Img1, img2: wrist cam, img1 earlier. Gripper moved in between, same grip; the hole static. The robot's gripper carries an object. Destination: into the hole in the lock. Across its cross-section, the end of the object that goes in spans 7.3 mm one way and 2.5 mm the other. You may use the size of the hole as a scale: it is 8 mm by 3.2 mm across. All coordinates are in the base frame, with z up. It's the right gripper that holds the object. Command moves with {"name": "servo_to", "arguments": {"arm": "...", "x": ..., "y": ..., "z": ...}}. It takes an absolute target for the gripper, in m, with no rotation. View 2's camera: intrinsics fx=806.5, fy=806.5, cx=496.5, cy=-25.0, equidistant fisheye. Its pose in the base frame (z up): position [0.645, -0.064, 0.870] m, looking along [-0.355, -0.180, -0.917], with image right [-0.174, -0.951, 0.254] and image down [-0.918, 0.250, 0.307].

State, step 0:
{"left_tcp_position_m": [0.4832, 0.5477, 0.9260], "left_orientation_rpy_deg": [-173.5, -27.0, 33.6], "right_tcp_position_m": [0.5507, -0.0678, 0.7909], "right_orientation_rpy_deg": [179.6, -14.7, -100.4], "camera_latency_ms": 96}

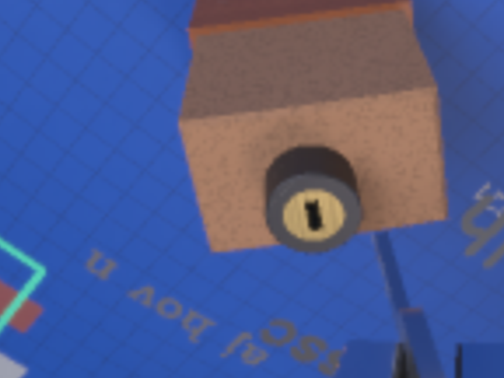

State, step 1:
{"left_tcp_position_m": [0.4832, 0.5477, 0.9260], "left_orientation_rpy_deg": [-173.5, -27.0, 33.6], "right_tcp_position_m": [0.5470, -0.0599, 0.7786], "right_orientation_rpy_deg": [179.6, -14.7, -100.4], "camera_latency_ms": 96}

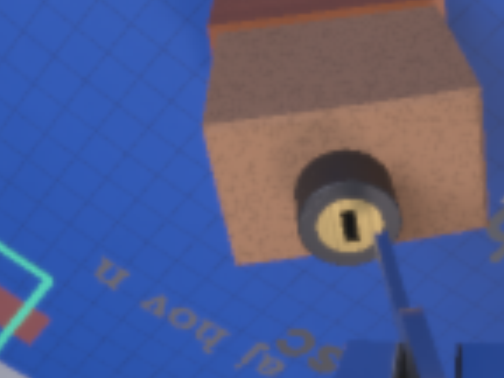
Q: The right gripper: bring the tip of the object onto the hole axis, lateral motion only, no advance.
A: {"name": "servo_to", "arguments": {"arm": "right", "x": 0.5464, "y": -0.0545, "z": 0.7786}}
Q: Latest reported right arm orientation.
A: [179.6, -14.7, -100.4]
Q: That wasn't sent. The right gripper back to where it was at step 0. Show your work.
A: Now at [0.5470, -0.0599, 0.7786]
Move by [0.0037, -0.0079, 0.0123]
x: 0.5470 + 0.0037 = 0.5507
y: -0.0599 - 0.0079 = -0.0678
z: 0.7786 + 0.0123 = 0.7909
So: {"name": "servo_to", "arguments": {"arm": "right", "x": 0.5507, "y": -0.0678, "z": 0.7909}}
